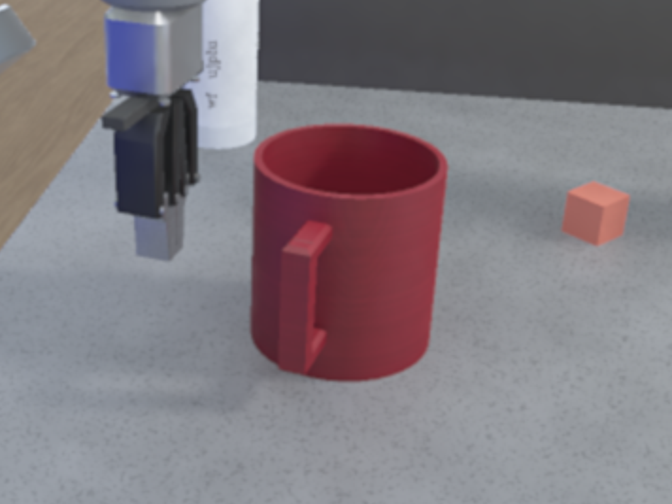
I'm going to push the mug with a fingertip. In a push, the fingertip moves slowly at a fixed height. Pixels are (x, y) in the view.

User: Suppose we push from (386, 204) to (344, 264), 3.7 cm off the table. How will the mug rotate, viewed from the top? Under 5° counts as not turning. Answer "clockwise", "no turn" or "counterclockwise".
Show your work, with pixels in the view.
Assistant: In the view, it goes mostly down.
The center of mass is at (340, 268).
The push's line passes through the center of mass.
Pushing down, through the center of mass, slides it with almost no turn.
Answer: no turn
